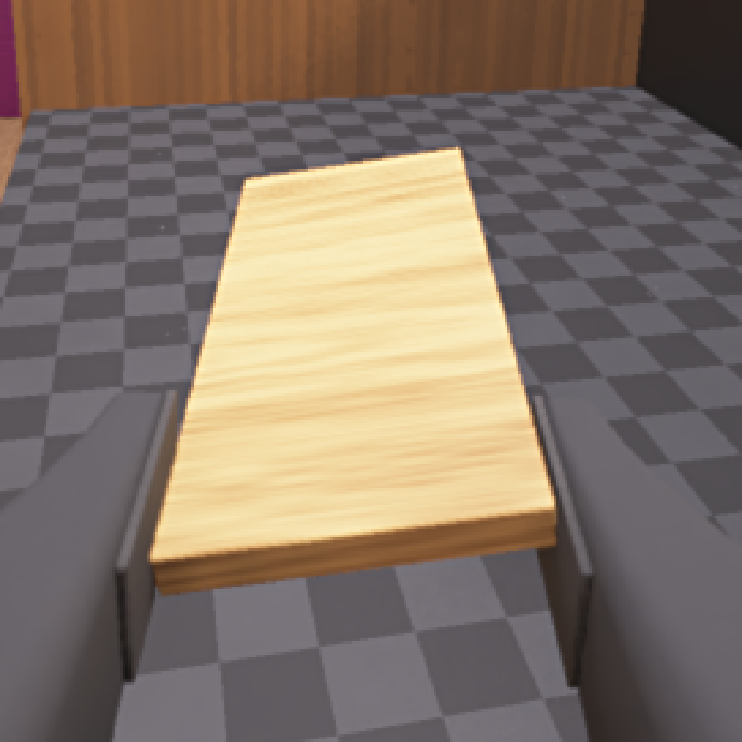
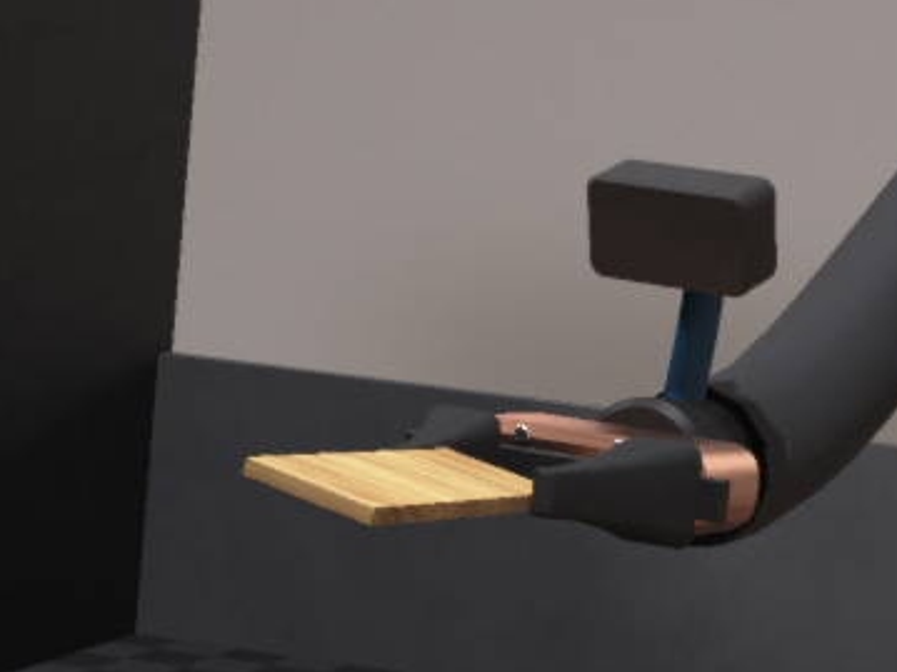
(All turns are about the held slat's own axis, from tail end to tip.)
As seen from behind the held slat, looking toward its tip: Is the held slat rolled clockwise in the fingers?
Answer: No
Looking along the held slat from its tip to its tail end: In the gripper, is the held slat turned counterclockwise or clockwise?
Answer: Clockwise
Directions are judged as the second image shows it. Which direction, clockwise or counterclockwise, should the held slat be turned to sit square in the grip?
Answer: Counterclockwise
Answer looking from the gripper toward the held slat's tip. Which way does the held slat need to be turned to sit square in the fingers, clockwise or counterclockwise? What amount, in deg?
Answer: Clockwise, 10°
